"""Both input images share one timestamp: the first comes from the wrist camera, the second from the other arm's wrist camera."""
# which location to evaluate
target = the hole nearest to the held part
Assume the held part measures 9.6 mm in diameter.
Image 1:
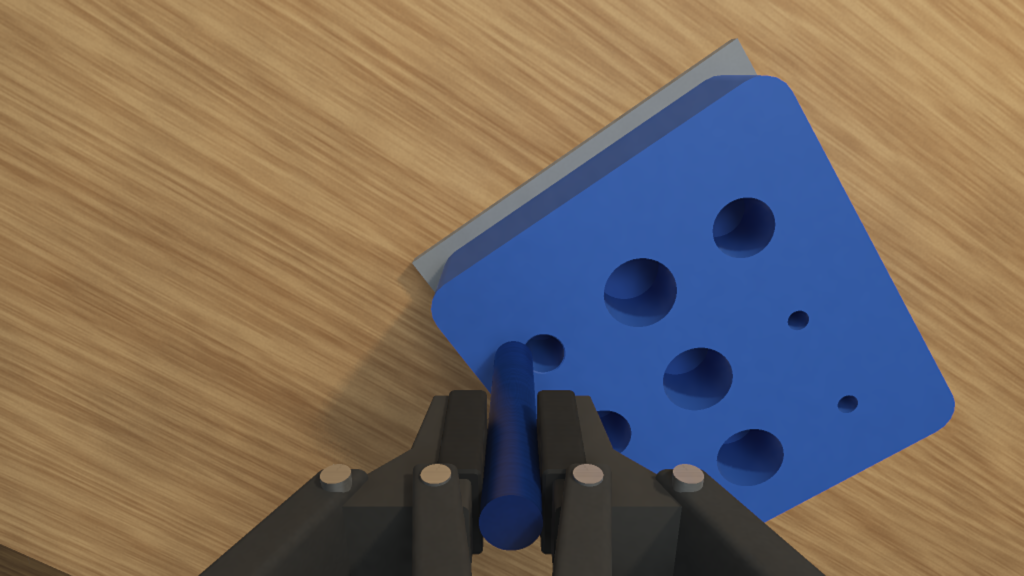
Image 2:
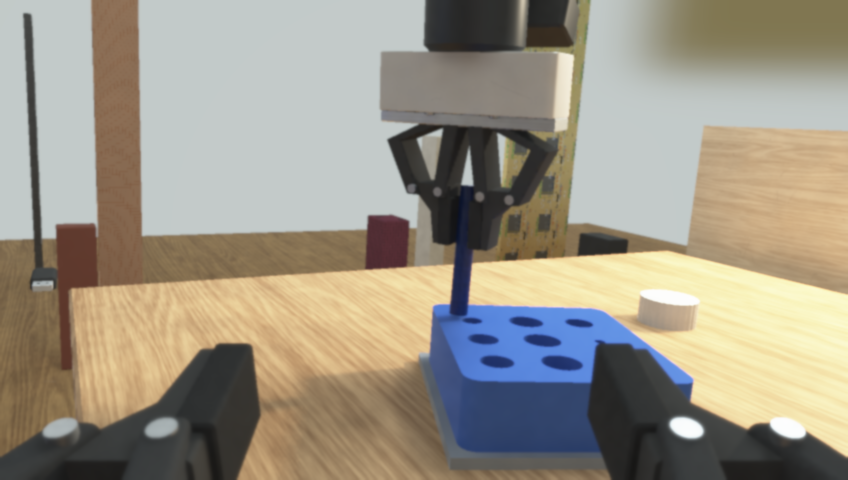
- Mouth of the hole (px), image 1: (543, 354)
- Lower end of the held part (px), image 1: (513, 359)
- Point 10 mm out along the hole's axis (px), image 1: (545, 371)
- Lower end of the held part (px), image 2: (458, 313)
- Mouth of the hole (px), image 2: (471, 320)
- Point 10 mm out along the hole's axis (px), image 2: (473, 301)
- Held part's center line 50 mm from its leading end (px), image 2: (467, 218)
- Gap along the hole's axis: 2.2 mm
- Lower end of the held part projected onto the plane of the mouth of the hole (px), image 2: (458, 317)
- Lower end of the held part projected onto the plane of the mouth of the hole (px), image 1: (513, 355)
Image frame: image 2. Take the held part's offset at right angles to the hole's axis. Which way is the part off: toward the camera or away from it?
Away from the camera, 2.7 mm.
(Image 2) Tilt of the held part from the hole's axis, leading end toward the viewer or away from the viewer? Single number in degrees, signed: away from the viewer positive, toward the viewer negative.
-3
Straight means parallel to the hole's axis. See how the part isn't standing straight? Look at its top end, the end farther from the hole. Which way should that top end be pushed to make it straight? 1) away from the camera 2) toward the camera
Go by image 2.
2
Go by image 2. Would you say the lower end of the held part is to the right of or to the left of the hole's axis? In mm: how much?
Left, 7.2 mm
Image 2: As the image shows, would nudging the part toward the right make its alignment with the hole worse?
No
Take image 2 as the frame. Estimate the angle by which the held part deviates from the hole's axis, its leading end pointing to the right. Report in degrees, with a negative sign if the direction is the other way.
-1
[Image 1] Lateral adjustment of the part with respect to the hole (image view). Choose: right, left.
Right
